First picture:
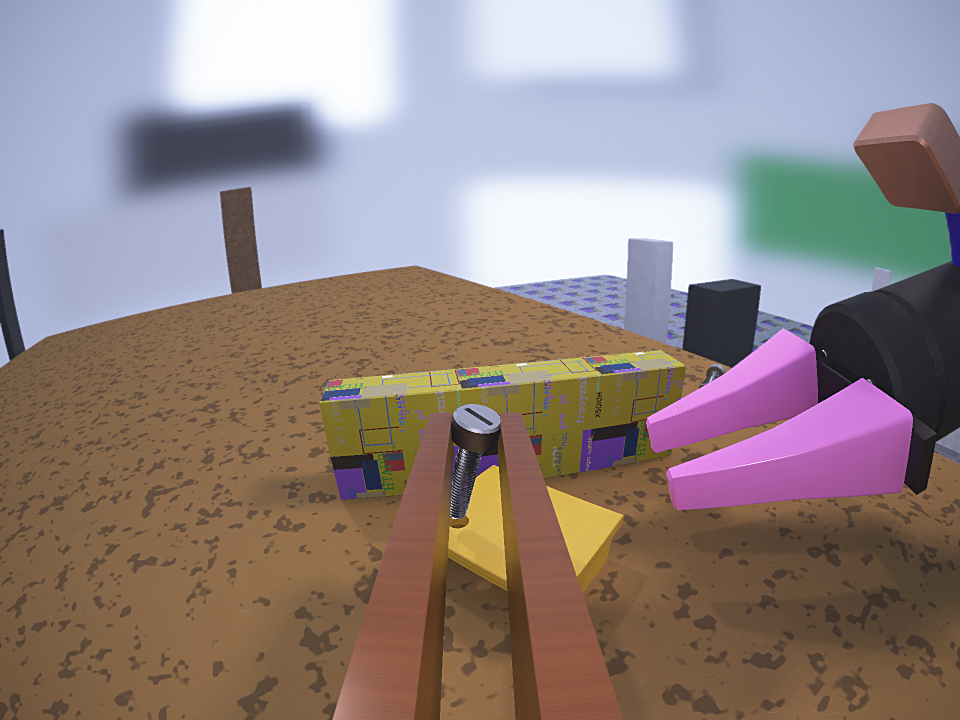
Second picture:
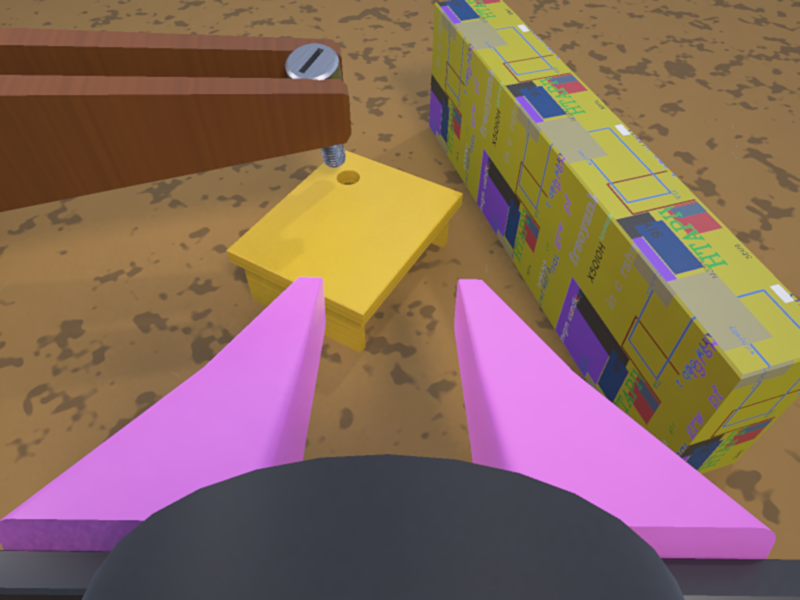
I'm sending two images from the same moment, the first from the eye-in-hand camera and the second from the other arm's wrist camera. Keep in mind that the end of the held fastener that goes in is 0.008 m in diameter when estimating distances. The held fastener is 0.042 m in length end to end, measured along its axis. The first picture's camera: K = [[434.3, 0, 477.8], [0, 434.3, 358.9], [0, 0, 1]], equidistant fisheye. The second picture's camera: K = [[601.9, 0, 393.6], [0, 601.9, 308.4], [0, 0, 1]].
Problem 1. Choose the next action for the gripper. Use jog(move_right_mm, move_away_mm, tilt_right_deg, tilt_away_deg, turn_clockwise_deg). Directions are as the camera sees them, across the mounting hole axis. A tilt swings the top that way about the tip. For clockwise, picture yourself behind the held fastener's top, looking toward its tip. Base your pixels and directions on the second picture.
jog(4.1, 0.0, 5, 14, 0)
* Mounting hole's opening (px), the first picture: (457, 521)
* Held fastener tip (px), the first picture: (455, 512)
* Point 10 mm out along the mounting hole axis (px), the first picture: (456, 500)
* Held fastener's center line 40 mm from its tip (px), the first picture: (477, 422)
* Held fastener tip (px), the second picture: (334, 159)
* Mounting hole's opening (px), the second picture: (348, 177)
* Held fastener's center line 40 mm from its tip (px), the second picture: (313, 67)
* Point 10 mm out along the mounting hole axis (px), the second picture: (346, 153)
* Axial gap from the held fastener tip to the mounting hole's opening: 8.0 mm
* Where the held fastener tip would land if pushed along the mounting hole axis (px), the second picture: (336, 178)
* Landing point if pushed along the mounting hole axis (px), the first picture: (456, 528)
